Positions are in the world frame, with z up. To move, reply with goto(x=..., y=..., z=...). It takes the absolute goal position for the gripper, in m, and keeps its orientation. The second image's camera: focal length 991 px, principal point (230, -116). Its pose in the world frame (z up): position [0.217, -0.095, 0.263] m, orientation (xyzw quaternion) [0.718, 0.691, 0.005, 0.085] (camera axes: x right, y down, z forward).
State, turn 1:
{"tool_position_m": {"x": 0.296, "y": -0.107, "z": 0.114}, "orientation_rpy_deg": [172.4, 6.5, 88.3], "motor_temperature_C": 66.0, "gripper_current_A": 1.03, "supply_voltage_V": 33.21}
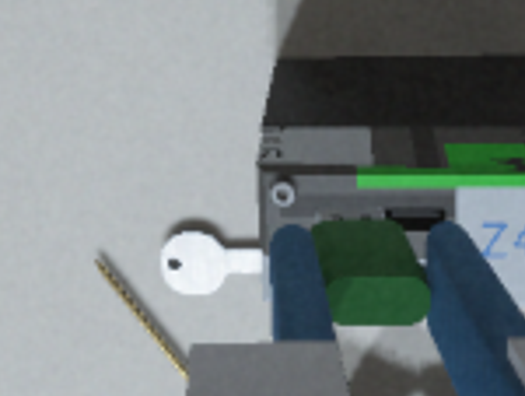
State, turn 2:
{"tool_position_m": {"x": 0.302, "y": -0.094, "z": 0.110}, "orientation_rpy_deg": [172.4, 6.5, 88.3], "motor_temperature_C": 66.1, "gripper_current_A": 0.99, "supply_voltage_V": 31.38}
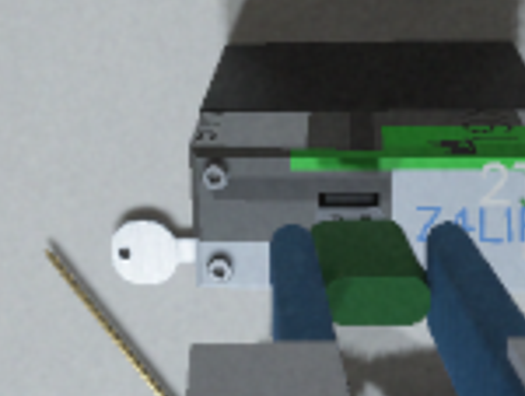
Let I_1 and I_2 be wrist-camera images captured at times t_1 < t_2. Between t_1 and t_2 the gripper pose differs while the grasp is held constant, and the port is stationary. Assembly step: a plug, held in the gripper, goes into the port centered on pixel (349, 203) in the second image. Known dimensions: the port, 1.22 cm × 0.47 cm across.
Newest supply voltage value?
31.38 V
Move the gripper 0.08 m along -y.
goto(x=0.302, y=-0.174, z=0.110)
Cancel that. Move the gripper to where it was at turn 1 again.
goto(x=0.296, y=-0.107, z=0.114)
